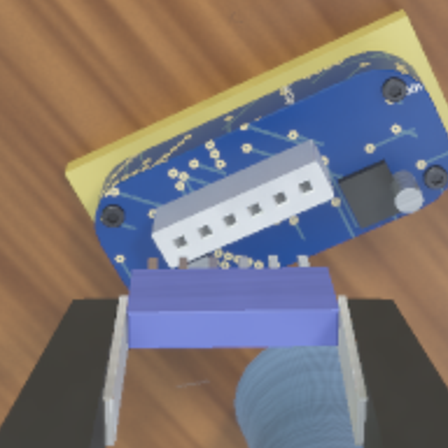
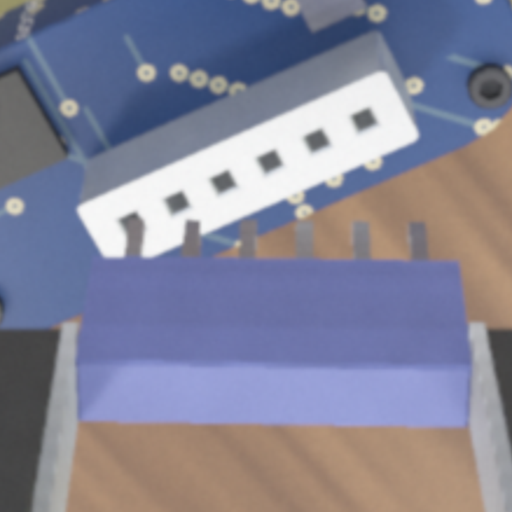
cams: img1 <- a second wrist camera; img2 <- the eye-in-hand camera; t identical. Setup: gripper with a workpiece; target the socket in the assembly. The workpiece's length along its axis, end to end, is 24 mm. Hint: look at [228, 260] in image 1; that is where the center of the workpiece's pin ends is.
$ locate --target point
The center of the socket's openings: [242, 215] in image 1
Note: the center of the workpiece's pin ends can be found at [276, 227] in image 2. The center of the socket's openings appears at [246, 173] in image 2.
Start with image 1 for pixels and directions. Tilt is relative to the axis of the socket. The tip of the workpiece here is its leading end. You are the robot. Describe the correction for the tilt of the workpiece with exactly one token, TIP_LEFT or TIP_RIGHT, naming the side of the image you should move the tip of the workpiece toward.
TIP_RIGHT
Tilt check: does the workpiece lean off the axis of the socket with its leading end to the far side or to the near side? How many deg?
Far side, 5°
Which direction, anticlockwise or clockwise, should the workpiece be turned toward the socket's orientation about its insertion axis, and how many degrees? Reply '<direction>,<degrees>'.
anticlockwise,26
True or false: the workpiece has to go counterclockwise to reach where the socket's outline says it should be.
True.
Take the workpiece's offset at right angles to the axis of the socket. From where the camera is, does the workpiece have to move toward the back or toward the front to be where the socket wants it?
front
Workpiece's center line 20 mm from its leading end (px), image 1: [232, 317]
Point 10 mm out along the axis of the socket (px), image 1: [243, 242]
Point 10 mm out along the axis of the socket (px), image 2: [246, 223]
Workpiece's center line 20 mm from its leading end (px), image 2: [273, 364]
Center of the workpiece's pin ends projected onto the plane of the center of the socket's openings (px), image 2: [274, 159]
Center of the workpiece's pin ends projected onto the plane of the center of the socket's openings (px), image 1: [227, 223]
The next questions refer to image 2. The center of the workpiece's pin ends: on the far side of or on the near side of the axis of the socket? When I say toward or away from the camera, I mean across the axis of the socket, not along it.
Near side
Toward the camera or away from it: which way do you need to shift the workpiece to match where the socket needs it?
Away
